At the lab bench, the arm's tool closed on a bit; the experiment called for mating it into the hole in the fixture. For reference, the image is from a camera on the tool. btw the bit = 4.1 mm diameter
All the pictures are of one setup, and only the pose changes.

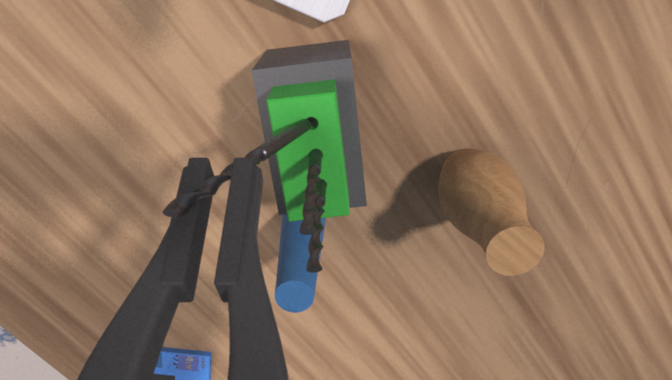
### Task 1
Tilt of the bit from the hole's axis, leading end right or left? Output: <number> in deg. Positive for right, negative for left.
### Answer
21

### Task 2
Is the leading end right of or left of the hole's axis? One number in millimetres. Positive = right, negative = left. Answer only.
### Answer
-1.7
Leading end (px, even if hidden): (305, 124)
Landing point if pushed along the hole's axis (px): (305, 123)

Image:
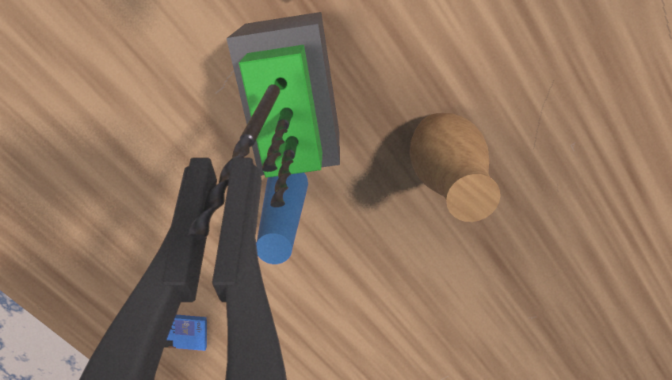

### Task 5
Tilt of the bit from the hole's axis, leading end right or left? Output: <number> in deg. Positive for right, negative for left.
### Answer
8

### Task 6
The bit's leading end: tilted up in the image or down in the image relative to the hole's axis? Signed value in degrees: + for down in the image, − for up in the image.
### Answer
-13

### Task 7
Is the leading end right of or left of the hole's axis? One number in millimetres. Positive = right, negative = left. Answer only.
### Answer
0.0
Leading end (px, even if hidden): (274, 89)
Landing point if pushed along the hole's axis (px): (280, 76)
